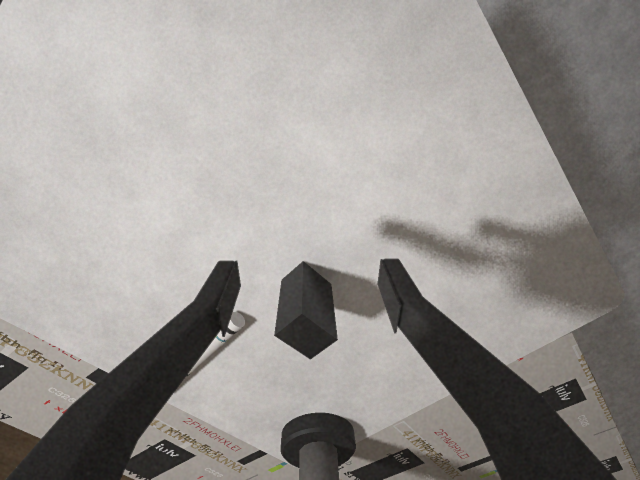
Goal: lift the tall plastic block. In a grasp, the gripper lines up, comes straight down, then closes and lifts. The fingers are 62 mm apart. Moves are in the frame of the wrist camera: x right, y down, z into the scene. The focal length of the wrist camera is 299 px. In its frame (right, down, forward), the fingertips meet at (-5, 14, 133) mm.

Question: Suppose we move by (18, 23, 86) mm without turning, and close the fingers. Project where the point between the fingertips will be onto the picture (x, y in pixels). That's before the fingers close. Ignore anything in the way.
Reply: (337, 290)

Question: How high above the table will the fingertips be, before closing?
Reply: 37 mm

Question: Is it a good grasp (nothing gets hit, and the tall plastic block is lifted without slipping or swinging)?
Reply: No

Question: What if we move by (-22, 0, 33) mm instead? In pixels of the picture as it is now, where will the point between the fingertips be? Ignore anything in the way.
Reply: (272, 266)

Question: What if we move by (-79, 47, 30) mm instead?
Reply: (166, 352)
